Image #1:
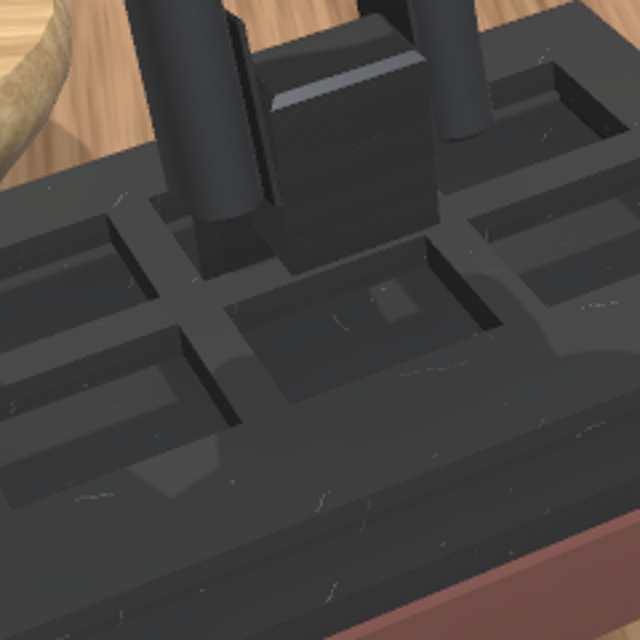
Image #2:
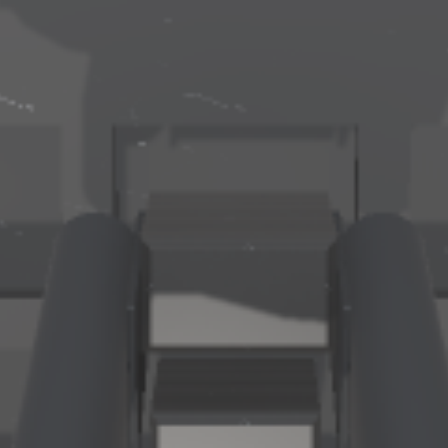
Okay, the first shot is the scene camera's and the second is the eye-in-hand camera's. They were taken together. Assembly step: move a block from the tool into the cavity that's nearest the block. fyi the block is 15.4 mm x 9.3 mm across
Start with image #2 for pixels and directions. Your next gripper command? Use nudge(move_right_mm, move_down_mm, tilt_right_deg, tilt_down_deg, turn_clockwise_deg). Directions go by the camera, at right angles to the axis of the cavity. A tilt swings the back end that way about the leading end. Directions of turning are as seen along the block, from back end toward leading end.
nudge(-0.3, -0.7, 0, 0, 0)
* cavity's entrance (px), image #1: (360, 315)
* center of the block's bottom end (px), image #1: (346, 230)
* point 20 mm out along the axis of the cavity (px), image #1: (342, 148)
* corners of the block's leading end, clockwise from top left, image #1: (264, 232), (392, 187), (428, 228), (297, 275)
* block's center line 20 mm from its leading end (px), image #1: (326, 54)
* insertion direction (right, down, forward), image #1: [0.11, 0.85, 0.51]
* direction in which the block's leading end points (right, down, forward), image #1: [0.11, 0.85, 0.51]
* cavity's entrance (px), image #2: (235, 212)
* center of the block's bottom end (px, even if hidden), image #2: (238, 242)
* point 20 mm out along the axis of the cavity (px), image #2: (235, 260)
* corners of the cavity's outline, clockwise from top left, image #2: (113, 124), (358, 124), (356, 299), (115, 299)
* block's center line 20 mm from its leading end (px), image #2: (238, 297)
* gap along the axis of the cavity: 0.0101 m
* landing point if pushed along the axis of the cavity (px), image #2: (238, 219)
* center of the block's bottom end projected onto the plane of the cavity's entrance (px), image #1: (355, 313)
